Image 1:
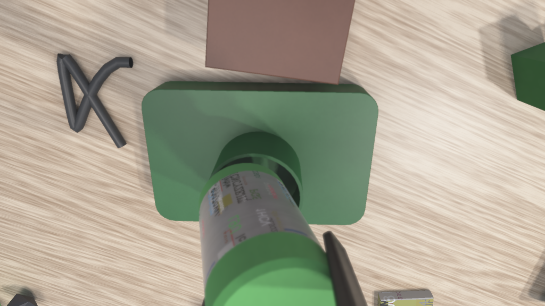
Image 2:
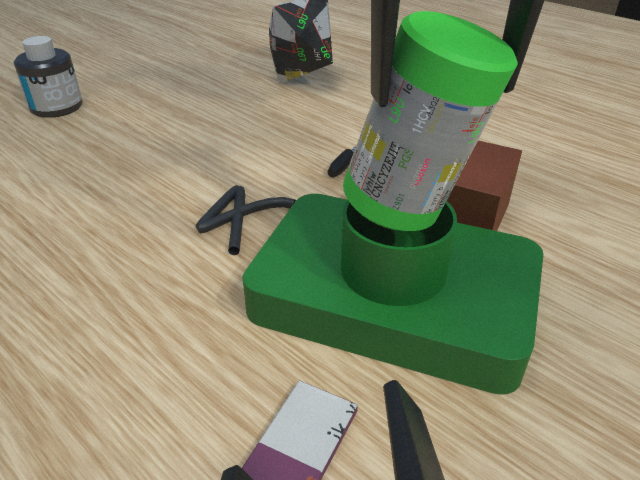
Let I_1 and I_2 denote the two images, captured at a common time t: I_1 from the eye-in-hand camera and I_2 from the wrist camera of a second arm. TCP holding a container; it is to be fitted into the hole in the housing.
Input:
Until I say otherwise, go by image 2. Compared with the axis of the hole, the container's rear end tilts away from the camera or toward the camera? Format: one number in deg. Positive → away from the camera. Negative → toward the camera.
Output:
-1

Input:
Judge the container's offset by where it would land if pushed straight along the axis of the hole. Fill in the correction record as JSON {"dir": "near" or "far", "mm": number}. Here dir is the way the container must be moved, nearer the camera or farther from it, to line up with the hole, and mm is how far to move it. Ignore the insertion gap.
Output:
{"dir": "near", "mm": 1.8}

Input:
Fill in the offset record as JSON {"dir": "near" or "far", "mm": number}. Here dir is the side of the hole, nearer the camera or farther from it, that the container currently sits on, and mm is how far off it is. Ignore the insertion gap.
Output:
{"dir": "far", "mm": 1.8}

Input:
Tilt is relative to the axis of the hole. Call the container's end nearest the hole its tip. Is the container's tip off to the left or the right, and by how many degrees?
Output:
The left, 15°

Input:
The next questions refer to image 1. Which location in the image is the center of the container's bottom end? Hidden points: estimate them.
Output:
(243, 202)

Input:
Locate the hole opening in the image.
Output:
(254, 198)

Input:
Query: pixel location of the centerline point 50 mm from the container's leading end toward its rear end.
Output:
(264, 267)

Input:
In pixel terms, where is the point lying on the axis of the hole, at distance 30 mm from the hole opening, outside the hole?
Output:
(249, 233)

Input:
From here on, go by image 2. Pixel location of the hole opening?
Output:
(399, 214)

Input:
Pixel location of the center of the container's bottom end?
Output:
(389, 200)

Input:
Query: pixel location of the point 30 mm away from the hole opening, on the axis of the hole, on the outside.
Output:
(406, 154)

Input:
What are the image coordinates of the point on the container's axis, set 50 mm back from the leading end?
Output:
(433, 100)

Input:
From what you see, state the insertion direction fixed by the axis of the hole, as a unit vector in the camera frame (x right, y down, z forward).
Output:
[0.00, 0.79, 0.62]

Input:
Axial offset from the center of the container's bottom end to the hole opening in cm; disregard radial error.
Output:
0.54 cm

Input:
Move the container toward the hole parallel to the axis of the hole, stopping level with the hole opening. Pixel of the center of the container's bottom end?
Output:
(388, 210)

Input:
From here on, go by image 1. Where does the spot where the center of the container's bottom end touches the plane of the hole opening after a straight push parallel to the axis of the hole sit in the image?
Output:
(244, 196)
